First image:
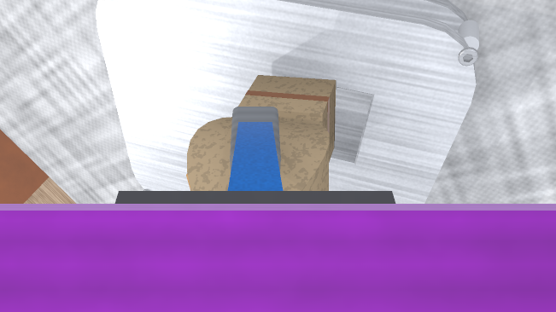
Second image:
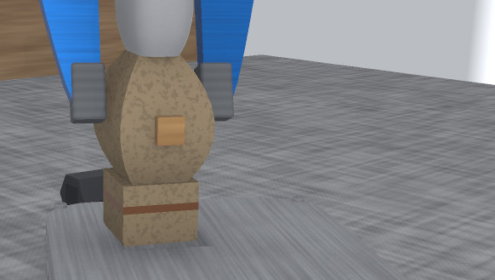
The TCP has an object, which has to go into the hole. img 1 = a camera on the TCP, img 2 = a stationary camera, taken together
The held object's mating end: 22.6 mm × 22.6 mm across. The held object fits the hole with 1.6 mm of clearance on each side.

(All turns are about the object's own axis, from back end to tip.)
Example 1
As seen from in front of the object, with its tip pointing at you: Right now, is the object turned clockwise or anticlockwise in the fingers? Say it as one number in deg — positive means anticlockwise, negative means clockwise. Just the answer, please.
-7
